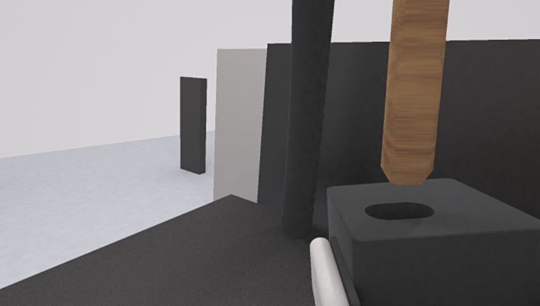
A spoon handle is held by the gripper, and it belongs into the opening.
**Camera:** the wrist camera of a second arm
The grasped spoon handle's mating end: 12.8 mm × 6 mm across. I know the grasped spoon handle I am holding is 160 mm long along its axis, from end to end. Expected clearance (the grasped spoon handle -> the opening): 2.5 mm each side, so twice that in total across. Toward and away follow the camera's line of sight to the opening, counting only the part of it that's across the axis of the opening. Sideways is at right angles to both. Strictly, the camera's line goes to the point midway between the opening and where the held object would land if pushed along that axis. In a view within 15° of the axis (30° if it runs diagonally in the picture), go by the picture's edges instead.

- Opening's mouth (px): (398, 210)
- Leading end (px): (405, 183)
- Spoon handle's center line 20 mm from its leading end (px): (411, 105)
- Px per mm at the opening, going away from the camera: 1.4
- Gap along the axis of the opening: 8.2 mm
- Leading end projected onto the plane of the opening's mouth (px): (405, 212)
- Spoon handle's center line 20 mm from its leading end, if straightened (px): (405, 105)
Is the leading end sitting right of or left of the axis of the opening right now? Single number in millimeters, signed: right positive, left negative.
1.6
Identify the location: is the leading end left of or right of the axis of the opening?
Right
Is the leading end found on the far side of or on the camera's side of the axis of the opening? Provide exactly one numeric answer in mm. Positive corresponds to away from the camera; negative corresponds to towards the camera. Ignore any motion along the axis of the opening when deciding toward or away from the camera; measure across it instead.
-0.9
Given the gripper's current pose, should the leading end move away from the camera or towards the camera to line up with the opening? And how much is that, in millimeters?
0.9 mm away
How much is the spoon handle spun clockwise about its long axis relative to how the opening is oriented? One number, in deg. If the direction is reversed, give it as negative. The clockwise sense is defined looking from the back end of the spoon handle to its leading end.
2
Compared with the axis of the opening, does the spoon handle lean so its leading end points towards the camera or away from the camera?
Towards
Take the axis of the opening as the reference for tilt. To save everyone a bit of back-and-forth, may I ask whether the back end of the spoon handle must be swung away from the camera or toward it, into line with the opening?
Toward
